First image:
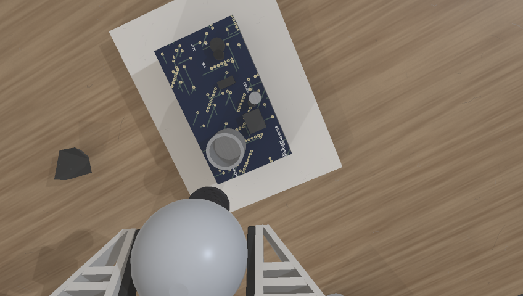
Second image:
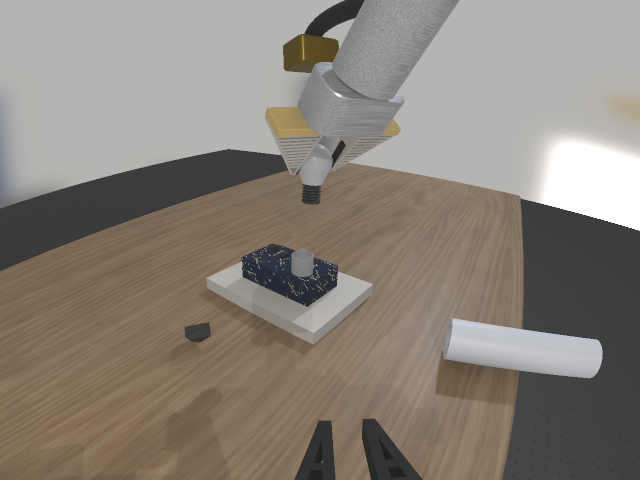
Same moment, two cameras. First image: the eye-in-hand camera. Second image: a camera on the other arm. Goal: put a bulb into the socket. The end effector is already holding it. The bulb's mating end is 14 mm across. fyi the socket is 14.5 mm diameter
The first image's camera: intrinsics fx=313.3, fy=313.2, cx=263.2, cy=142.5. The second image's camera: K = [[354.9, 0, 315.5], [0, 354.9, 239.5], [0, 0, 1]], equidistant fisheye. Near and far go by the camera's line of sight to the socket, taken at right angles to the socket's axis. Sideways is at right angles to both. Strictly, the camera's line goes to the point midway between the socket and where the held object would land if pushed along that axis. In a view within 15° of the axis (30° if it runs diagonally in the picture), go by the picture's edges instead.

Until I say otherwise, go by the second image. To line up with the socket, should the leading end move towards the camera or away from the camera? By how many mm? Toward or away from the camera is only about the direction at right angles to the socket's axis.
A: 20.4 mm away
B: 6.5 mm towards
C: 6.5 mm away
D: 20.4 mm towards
C

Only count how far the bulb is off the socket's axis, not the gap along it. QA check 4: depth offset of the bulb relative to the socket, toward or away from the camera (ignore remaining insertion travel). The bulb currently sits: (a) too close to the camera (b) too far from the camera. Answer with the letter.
a

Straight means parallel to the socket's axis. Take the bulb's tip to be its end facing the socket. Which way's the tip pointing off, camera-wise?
Toward the camera.

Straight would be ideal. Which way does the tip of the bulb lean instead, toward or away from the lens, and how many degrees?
Toward the lens, 2°

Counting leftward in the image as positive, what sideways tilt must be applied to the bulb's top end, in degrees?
2°

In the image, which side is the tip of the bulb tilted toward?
Left
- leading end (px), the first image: (209, 205)
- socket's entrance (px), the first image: (224, 151)
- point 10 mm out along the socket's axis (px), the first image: (221, 156)
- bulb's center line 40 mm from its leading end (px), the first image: (182, 282)
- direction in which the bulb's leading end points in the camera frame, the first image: [-0.04, -0.19, 0.98]
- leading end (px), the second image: (310, 202)
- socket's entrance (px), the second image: (302, 254)
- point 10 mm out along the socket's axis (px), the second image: (303, 243)
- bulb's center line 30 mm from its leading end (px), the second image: (314, 161)
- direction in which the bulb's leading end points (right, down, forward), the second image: [-0.08, 0.93, 0.37]
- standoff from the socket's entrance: 45.7 mm
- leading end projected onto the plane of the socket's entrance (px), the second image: (308, 258)
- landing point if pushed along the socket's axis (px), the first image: (227, 168)
